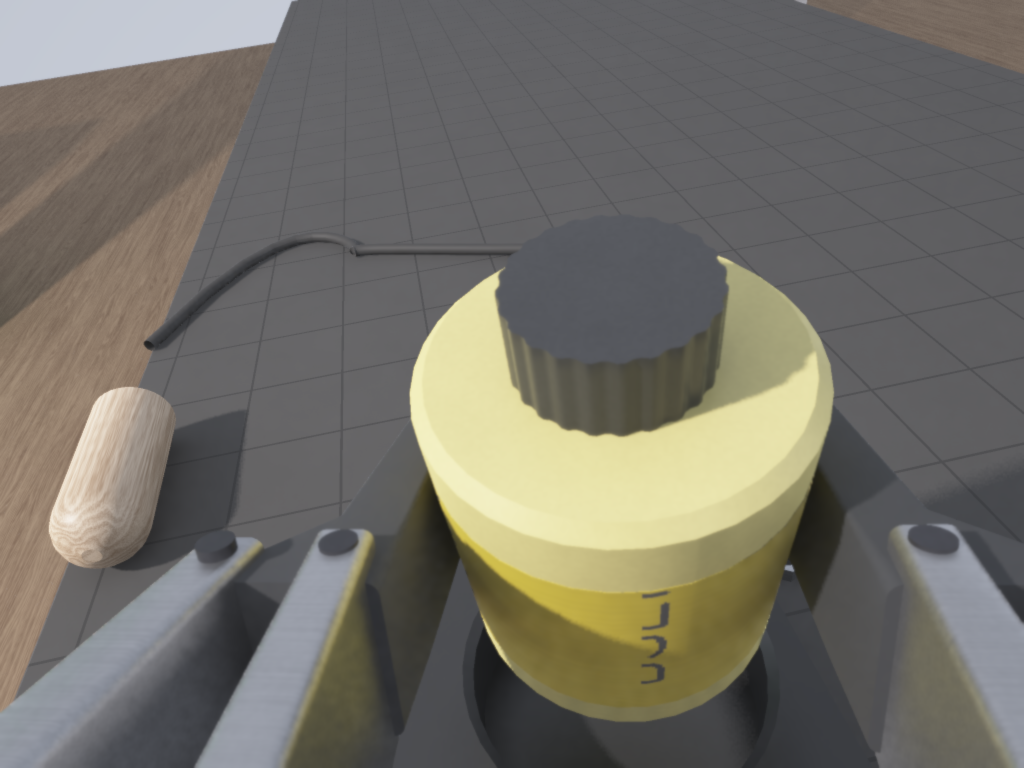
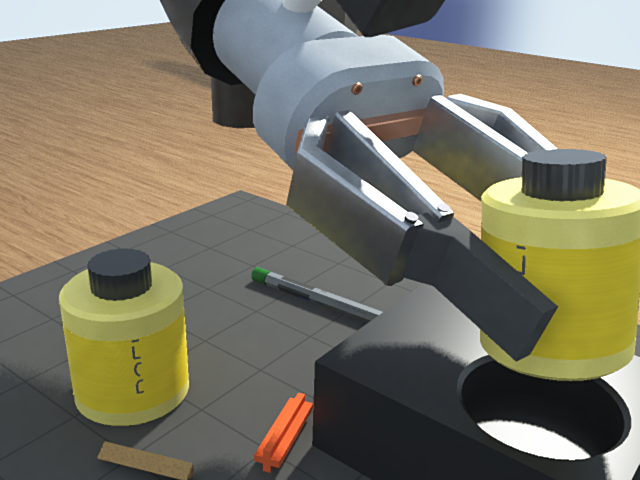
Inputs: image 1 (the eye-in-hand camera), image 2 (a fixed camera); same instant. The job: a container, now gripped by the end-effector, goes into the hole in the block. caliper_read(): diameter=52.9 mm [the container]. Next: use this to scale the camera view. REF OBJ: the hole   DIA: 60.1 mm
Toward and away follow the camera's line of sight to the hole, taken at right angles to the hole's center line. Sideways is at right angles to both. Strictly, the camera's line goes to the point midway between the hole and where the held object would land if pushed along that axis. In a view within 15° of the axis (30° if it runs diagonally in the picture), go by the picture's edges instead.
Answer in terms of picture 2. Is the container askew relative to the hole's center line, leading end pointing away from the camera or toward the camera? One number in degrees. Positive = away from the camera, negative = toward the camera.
-5
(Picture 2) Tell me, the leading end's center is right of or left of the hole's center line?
Right
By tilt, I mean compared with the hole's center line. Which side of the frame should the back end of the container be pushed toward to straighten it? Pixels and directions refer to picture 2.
Right
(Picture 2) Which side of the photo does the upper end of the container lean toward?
The left.
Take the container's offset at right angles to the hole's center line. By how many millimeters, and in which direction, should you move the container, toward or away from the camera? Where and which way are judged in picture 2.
1.9 mm away from the camera
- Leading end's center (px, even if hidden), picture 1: (619, 575)
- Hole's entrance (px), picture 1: (615, 656)
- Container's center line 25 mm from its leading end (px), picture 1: (616, 500)
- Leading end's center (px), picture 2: (554, 346)
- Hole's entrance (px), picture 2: (541, 399)
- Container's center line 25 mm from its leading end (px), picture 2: (557, 282)
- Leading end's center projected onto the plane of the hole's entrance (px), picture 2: (542, 402)
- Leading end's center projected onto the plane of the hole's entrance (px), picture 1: (621, 650)
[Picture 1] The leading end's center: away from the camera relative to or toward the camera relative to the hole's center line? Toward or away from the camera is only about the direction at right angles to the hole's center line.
Away
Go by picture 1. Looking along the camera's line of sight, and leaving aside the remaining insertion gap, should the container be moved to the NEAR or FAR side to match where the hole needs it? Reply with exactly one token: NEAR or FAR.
NEAR
